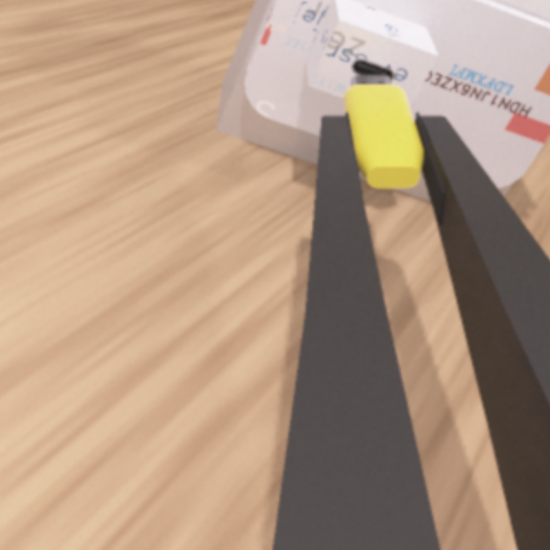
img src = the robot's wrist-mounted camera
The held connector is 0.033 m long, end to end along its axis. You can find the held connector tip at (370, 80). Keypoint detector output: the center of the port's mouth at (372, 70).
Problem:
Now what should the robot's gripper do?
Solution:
Roll the held connector 21.4 degrees clockwise, as seen from its tail end. Move the held connector 1 mm to the right and 1 mm nearer to the camera. Then push it straight in.
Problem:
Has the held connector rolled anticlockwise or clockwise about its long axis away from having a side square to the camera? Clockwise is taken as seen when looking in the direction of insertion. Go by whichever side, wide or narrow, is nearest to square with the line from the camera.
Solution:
Clockwise
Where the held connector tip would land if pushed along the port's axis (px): (369, 77)
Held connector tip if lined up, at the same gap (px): (373, 73)
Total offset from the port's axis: 2 mm
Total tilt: 0.0 degrees
